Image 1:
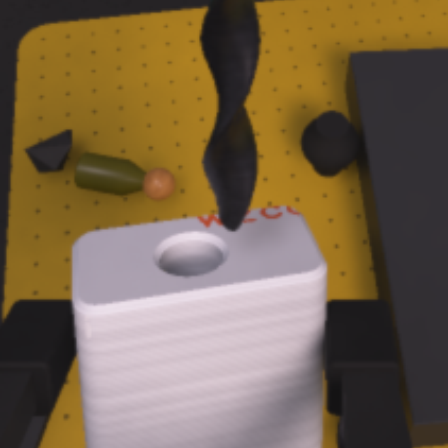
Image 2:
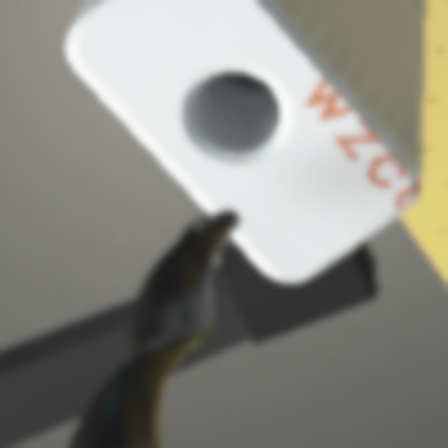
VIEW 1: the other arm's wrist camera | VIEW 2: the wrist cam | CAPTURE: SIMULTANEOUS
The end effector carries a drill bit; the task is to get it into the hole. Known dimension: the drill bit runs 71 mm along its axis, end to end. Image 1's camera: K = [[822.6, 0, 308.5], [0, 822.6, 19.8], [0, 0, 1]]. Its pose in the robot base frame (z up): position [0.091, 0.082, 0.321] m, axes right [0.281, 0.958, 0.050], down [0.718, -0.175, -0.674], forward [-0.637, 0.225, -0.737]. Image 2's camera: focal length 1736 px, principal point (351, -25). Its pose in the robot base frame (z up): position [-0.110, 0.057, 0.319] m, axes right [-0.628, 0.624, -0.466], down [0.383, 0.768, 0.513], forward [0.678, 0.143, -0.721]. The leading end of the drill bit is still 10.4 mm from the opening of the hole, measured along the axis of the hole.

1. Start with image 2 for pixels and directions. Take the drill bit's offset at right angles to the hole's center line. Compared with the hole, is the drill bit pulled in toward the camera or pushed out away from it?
Pushed out

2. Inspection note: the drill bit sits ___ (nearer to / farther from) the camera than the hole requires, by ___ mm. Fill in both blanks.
Farther from, 8 mm

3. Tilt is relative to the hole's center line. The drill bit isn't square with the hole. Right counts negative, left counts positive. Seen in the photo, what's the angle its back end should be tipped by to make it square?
-5.1°

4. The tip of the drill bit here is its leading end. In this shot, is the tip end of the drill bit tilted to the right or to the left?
It's tilted to the right.

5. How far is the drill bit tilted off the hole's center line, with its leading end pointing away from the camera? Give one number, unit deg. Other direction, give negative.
-5.9

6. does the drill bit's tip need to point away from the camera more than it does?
yes

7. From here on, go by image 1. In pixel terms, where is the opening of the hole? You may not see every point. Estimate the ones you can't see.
(191, 253)

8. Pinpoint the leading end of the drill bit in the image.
(230, 213)

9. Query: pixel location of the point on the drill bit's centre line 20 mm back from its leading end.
(230, 99)

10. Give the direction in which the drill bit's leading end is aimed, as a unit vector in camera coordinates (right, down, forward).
[-0.04, 0.89, 0.45]

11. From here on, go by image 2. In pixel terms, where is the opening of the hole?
(235, 115)

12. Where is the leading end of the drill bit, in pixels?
(209, 230)

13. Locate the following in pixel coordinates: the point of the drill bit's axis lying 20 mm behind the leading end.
(159, 349)

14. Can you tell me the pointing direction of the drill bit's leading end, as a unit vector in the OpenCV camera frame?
[0.16, -0.42, 0.89]

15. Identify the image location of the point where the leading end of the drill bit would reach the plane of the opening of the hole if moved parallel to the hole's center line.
(222, 182)

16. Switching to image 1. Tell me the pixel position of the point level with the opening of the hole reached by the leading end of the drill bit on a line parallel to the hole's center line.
(231, 272)

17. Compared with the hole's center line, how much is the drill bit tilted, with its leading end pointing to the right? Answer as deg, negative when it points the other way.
-0.5
